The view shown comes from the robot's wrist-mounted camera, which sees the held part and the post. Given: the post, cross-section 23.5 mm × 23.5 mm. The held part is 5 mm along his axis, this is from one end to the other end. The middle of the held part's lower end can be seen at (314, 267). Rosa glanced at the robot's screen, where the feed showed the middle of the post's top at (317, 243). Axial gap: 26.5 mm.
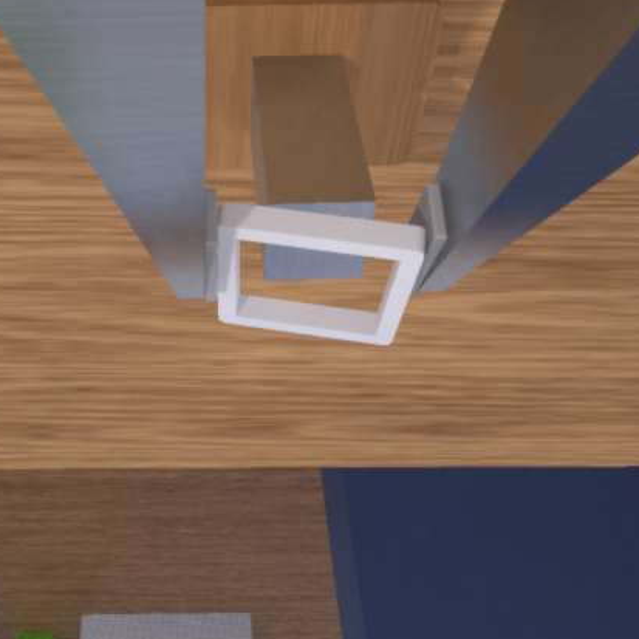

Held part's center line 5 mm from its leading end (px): (310, 289)
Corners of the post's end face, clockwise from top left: (268, 204), (376, 201), (361, 278), (263, 280)
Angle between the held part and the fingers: 84°
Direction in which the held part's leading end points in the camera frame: [0.17, -0.90, 0.41]
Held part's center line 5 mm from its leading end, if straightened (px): (316, 286)
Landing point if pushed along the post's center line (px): (300, 178)

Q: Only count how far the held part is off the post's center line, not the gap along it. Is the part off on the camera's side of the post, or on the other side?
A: the camera's side

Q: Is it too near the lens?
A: Yes

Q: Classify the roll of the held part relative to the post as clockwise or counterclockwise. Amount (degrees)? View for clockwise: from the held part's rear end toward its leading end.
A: 0°

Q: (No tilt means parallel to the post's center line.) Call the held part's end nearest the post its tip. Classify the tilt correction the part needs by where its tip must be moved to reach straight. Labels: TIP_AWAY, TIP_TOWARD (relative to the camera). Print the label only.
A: TIP_AWAY

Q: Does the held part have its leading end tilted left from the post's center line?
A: No

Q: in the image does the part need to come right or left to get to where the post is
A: right

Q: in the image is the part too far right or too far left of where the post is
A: too far left
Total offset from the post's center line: 19.1 mm
